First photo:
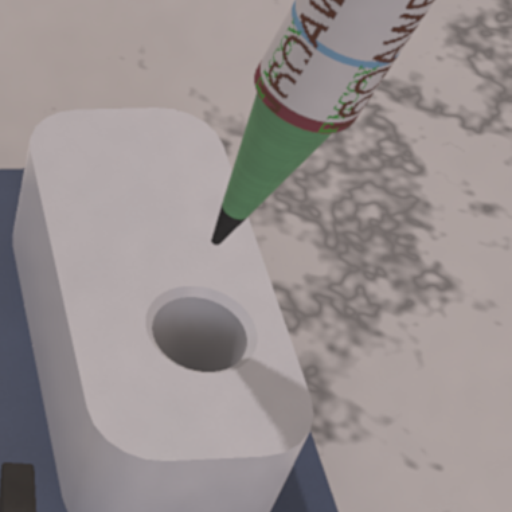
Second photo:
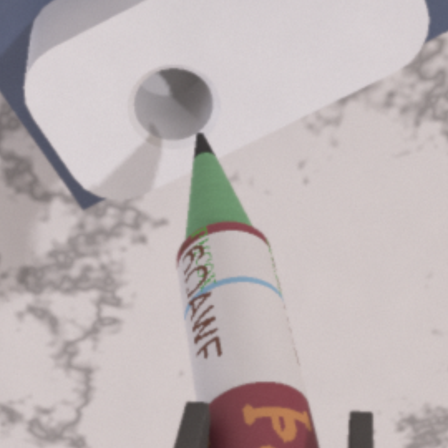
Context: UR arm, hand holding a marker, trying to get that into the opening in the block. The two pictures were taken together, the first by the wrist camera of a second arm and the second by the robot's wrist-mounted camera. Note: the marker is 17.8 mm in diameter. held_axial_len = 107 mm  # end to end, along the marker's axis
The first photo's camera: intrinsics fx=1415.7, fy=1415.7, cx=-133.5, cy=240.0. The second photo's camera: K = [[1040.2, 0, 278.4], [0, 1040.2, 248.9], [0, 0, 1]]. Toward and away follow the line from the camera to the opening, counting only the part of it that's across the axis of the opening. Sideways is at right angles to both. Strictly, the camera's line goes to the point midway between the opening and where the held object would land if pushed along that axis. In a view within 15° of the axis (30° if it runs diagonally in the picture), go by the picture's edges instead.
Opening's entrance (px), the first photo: (201, 328)
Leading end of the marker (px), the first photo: (215, 241)
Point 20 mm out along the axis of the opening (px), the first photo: (225, 261)
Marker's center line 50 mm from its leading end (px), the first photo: (336, 43)
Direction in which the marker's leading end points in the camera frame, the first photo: [-0.19, 0.62, 0.76]
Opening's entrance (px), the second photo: (174, 107)
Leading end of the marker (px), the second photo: (200, 135)
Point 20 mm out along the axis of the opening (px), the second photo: (180, 148)
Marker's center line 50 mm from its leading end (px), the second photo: (232, 300)
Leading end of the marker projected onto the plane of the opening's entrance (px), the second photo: (192, 96)
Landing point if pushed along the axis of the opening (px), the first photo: (192, 308)
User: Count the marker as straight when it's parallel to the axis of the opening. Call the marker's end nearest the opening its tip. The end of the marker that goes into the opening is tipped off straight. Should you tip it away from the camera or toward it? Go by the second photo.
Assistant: away
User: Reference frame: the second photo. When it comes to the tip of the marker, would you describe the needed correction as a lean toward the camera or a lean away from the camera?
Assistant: Away
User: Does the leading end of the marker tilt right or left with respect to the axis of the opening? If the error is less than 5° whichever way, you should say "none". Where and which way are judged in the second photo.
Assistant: none
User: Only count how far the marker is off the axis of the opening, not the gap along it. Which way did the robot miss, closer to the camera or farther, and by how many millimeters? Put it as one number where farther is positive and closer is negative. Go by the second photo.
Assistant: -2.1 mm
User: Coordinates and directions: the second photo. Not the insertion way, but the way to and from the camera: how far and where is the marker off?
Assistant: 2.1 mm too close to the camera
